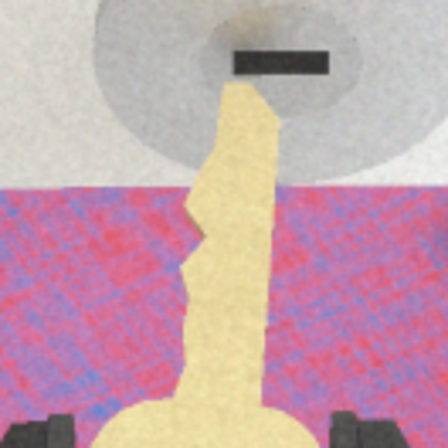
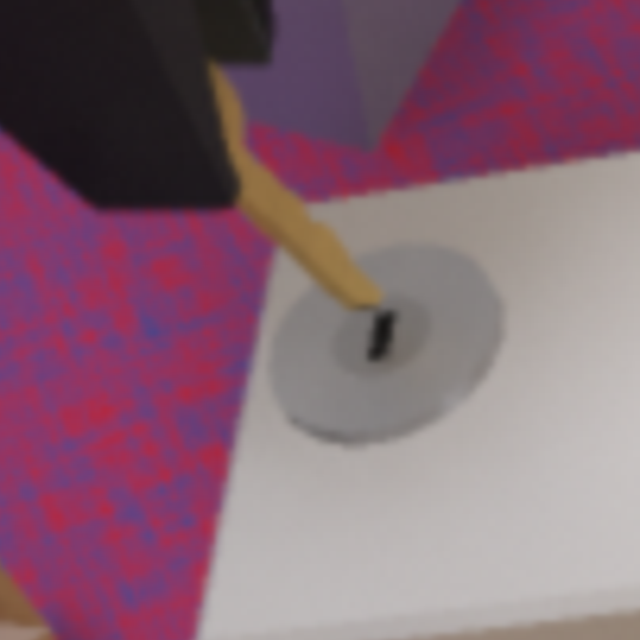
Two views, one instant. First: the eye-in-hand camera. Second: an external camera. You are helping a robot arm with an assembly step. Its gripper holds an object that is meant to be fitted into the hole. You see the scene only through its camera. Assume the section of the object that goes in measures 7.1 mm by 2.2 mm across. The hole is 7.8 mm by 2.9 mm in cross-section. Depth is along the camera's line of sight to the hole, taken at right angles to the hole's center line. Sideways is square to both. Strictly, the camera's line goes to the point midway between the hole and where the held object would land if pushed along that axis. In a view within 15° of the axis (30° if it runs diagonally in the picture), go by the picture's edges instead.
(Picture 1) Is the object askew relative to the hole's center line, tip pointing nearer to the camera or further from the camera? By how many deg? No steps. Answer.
nearer, 18.2°
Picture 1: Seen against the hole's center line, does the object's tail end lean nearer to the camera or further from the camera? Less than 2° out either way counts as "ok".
further
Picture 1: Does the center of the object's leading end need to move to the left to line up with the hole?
no
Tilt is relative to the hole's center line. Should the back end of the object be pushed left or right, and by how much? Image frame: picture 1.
Right, 3.5°
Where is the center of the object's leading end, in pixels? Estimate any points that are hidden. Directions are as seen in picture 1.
(237, 88)
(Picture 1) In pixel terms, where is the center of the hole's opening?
(281, 62)
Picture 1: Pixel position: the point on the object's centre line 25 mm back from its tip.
(214, 389)
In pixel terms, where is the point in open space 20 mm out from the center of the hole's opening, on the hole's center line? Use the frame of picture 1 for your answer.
(282, 257)
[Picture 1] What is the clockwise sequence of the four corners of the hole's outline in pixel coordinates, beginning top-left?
(232, 50), (329, 49), (329, 74), (233, 75)
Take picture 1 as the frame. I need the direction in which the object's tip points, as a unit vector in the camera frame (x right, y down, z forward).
[0.08, -0.92, 0.39]
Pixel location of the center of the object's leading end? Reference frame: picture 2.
(374, 302)
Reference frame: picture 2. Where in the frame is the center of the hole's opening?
(381, 336)
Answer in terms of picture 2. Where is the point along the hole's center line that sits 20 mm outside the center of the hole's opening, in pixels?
(314, 226)
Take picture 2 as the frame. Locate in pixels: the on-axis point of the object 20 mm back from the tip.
(264, 196)
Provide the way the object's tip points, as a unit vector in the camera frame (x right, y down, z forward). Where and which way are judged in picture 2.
[0.52, 0.53, 0.67]
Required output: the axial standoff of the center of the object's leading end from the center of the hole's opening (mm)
2 mm
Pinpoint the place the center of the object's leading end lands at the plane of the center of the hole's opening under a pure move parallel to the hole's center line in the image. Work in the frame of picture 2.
(382, 315)
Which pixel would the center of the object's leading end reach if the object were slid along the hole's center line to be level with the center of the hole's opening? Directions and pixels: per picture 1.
(237, 66)
